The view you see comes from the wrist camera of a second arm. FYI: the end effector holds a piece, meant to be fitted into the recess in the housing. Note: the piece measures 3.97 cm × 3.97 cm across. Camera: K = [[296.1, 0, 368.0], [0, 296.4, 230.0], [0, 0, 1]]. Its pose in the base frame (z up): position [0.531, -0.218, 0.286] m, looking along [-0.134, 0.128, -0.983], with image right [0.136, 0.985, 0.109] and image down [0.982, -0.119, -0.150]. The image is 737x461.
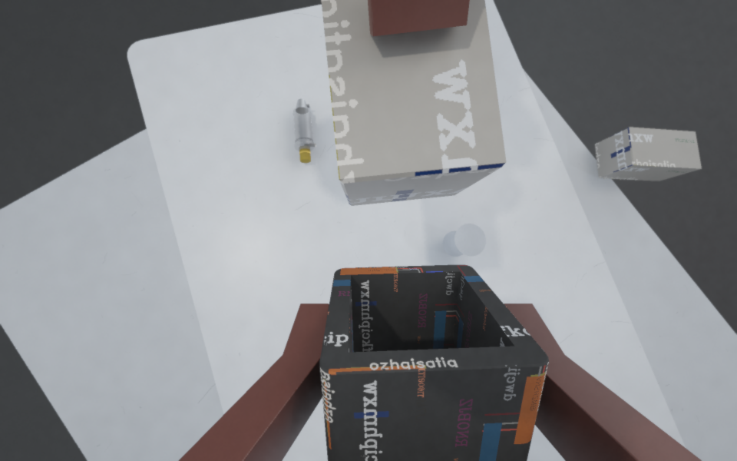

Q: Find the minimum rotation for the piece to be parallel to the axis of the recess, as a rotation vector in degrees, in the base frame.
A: [0, 22, -2]

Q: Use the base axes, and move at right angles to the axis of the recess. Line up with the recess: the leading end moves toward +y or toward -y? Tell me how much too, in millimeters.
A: 0 mm

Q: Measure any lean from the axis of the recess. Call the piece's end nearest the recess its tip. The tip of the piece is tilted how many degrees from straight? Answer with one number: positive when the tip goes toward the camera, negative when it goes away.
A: +21°

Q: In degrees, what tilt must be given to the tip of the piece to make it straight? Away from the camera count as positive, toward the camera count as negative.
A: +21°
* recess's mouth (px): [415, 303]
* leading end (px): [410, 190]
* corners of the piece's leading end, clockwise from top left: [343, 183], [501, 167], [454, 195], [351, 206]

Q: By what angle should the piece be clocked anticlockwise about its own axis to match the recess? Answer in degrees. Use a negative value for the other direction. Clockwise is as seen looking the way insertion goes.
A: 0

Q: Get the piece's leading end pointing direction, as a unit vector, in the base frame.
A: [1.00, -0.02, -0.08]
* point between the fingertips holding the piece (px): [395, 26]
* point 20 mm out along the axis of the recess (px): [418, 241]

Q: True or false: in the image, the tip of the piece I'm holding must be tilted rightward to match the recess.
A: False

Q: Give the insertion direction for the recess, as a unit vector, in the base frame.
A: [0.89, -0.06, -0.45]
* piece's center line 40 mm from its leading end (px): [396, 63]

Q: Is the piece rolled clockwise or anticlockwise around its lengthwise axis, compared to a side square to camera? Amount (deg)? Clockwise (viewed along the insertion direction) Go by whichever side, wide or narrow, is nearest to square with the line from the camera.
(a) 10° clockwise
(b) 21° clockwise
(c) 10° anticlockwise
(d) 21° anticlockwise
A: c
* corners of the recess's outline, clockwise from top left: [350, 274], [459, 271], [514, 346], [347, 352]
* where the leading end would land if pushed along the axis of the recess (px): [407, 287]

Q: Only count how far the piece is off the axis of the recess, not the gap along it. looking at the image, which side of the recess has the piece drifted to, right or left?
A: left

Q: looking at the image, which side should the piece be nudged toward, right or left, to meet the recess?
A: right
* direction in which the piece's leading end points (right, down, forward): [0.10, 0.99, -0.06]
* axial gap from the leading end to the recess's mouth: 33 mm
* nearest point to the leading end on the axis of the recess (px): [420, 197]

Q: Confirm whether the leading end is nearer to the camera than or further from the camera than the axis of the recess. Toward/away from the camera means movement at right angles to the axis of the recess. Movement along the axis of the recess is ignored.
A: further

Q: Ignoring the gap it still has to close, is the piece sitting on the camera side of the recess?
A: No
